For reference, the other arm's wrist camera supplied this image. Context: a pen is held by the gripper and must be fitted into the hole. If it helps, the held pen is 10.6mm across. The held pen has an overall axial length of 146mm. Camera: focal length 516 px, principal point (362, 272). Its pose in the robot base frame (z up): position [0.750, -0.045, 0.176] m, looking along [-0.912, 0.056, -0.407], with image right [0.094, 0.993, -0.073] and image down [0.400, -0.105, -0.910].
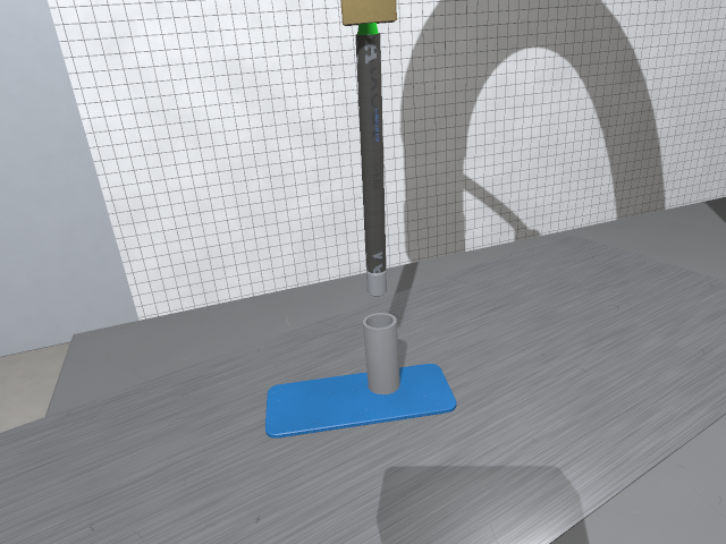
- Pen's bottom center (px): (377, 292)
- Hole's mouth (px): (379, 320)
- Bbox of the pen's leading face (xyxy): [369, 288, 384, 296]
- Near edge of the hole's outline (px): (380, 327)
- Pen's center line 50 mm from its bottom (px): (373, 205)
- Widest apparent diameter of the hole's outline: 27 px
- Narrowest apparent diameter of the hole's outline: 14 px
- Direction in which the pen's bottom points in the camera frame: [0.04, 0.88, 0.48]

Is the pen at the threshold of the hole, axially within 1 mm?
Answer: No
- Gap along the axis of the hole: 8.7 mm
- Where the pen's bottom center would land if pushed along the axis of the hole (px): (378, 306)

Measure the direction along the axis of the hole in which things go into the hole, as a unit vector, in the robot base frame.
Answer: [0.00, 0.00, -1.00]

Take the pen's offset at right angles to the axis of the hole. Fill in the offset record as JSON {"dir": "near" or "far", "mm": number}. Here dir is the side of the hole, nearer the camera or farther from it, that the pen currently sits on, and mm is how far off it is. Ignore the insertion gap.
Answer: {"dir": "far", "mm": 16.1}

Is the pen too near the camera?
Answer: No

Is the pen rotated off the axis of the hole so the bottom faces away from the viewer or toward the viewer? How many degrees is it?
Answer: Away, 5°

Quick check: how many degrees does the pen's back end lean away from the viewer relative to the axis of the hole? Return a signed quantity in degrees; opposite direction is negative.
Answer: -5

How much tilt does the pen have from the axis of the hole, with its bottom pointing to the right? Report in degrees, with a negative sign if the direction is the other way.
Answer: -2

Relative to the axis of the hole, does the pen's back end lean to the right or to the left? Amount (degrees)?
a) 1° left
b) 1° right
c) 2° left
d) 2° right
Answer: d

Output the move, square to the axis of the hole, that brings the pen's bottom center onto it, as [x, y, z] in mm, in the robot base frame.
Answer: [16.0, -1.1, 0.0]
